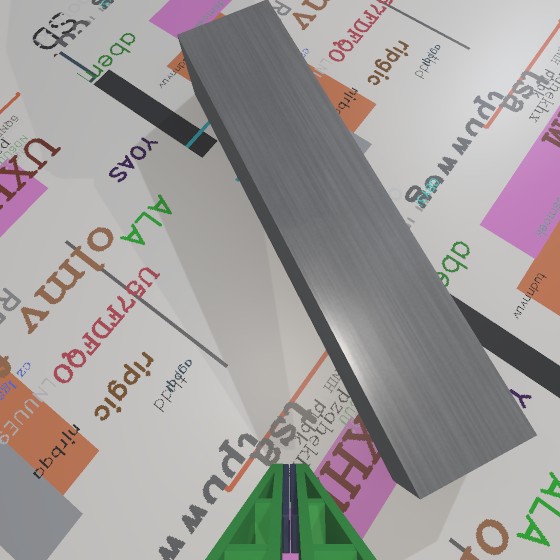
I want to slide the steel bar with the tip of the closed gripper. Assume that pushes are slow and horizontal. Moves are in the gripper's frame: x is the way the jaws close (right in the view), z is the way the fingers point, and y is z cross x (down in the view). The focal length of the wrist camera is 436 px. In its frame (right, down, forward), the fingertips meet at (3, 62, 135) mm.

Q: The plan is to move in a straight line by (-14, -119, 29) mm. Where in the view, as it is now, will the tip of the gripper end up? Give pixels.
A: (250, 136)

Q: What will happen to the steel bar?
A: It slides, and turns clockwise by about 10° (seen from above).
